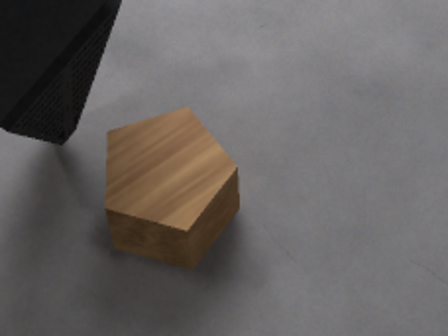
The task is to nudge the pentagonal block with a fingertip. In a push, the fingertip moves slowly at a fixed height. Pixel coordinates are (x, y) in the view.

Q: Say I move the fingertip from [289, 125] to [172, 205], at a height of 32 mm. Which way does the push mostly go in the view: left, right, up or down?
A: left

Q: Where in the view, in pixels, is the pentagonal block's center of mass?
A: [168, 189]

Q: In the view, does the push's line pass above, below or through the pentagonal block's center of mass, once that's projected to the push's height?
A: Below it

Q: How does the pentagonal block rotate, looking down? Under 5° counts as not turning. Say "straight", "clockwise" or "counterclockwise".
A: clockwise
